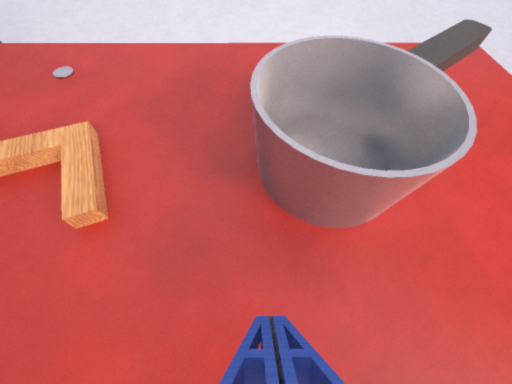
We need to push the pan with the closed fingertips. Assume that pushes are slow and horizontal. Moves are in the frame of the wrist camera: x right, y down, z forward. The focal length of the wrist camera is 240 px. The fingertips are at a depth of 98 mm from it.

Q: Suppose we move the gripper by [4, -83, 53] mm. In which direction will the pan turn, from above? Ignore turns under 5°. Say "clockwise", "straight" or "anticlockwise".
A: clockwise
